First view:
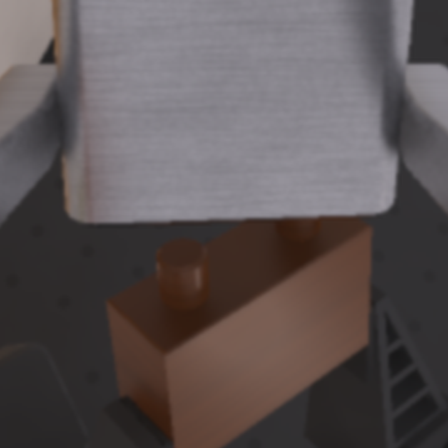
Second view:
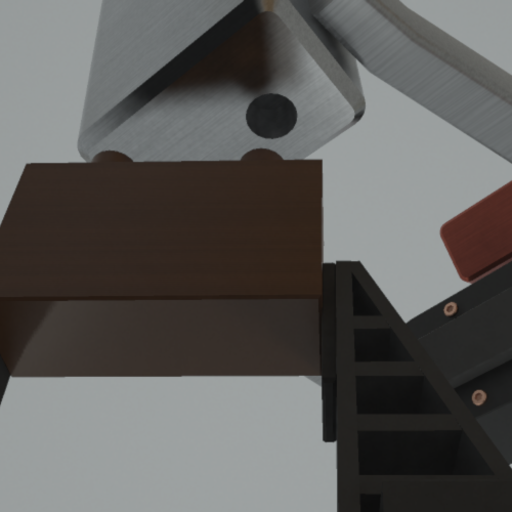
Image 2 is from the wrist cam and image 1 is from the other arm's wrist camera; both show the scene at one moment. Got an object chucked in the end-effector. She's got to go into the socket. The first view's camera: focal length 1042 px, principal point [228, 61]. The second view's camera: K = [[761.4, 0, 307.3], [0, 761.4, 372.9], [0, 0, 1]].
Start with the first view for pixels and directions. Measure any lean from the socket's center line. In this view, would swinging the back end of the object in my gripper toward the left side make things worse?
No
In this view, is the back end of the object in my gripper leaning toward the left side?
No
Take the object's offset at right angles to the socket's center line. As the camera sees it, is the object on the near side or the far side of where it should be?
the far side
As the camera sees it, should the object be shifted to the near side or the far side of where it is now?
the near side
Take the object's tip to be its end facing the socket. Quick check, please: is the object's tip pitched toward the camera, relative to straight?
Yes
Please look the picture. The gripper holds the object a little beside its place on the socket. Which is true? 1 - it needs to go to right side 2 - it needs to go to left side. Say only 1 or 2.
1
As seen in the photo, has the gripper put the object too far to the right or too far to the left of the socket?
It has put it too far to the left.
